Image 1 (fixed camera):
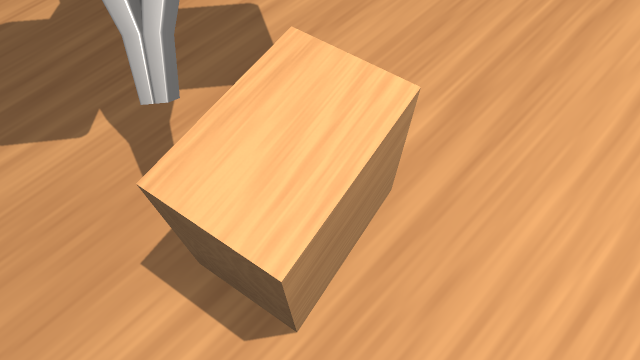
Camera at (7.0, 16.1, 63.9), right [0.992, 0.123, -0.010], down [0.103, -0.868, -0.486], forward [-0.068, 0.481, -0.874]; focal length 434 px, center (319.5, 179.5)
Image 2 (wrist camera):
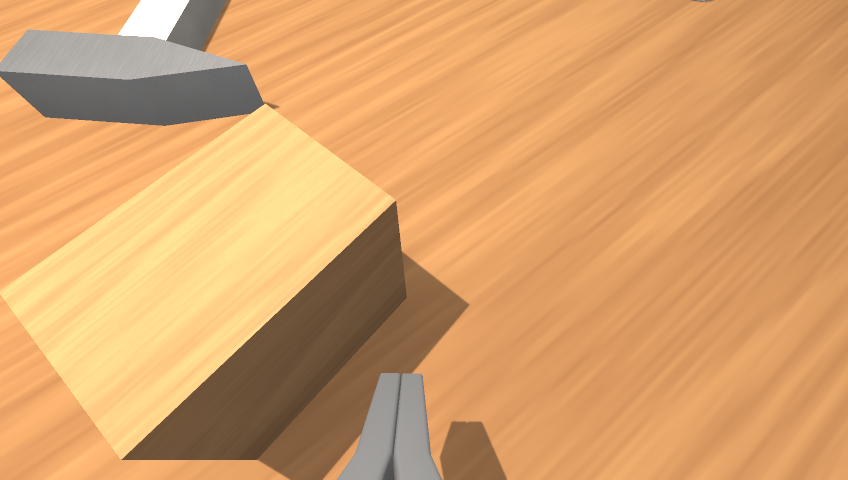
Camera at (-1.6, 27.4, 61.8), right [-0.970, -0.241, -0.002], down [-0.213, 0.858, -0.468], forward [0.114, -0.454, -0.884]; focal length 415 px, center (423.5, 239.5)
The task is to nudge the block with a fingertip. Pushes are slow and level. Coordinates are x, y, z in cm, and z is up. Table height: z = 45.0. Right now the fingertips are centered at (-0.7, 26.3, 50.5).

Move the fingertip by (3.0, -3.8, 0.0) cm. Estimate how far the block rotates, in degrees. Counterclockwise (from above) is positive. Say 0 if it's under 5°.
21

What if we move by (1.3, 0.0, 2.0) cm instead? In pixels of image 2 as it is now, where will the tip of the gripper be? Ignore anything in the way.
(338, 377)

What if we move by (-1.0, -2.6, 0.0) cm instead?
(461, 316)
